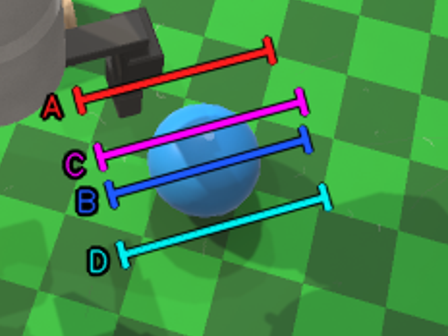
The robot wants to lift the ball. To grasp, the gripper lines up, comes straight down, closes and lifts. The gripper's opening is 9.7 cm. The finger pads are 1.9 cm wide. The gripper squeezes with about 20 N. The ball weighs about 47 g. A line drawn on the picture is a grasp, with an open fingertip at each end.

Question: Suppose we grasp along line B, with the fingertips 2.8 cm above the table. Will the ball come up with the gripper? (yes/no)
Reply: yes
